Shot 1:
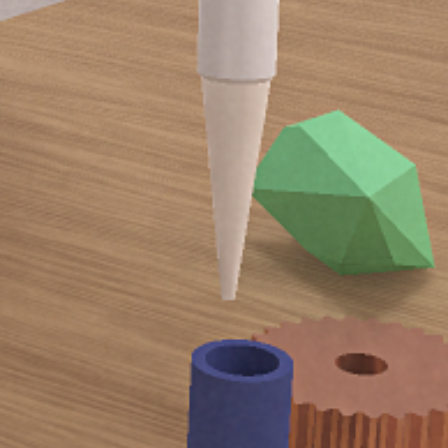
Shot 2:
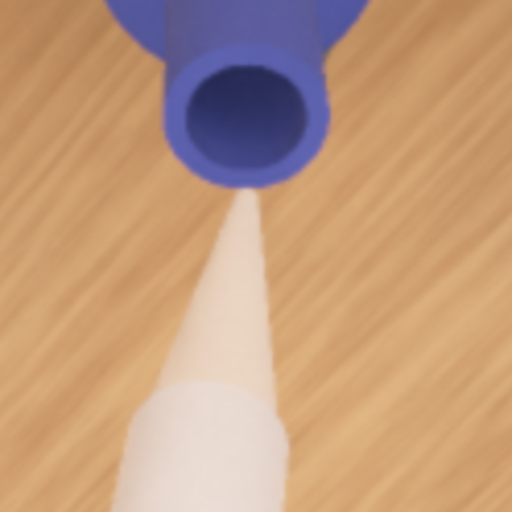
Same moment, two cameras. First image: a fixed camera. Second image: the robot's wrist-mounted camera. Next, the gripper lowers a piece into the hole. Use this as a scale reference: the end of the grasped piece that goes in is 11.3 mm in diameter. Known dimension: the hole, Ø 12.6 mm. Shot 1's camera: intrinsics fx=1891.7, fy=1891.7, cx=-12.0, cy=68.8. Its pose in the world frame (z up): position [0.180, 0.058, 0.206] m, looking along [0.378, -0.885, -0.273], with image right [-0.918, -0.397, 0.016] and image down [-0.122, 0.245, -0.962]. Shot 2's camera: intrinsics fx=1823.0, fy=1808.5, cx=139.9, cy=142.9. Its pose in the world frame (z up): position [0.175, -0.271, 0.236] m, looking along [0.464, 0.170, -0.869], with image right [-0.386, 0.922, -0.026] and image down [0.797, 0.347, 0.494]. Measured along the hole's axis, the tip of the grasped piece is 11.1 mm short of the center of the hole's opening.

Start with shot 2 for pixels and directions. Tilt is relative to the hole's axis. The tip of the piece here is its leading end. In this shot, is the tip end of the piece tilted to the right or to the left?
It's tilted to the right.
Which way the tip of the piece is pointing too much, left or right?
It points too much to the right.
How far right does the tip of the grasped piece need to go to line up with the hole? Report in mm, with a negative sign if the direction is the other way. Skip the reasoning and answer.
0
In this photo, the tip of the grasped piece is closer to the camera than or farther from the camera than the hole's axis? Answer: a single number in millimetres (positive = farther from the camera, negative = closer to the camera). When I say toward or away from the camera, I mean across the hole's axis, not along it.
3
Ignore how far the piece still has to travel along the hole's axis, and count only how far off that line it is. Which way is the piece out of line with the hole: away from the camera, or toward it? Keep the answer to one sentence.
It is out of line away from the camera.
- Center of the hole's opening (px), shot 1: (242,360)
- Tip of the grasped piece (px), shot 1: (228,298)
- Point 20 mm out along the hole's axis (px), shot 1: (248,249)
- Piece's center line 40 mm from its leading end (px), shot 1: (236,62)
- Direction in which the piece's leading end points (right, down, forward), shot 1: [-0.01, 0.99, 0.17]
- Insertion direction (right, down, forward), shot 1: [-0.02, 0.96, 0.27]
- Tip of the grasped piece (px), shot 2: (246,198)
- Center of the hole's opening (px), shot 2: (246,118)
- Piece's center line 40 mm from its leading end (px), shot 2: (205,458)
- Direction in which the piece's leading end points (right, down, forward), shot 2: [0.13, -0.49, 0.86]
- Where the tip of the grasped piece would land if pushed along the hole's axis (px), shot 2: (243,143)
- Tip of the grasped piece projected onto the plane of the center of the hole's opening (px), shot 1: (224,359)
